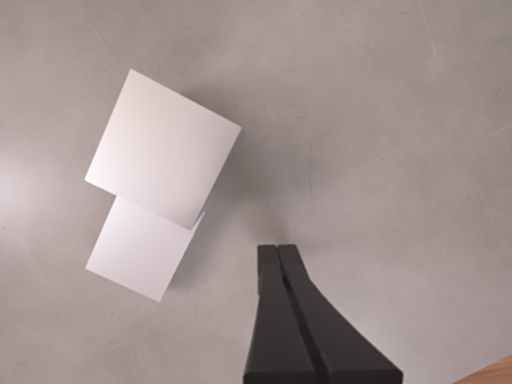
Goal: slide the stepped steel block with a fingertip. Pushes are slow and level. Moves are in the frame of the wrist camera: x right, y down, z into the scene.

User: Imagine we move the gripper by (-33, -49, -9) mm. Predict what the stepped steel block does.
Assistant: It slides, and turns counterclockwise by about 25° (seen from above).

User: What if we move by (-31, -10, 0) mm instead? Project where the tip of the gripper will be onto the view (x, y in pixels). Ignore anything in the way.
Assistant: (213, 232)

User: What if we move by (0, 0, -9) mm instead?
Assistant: (278, 256)
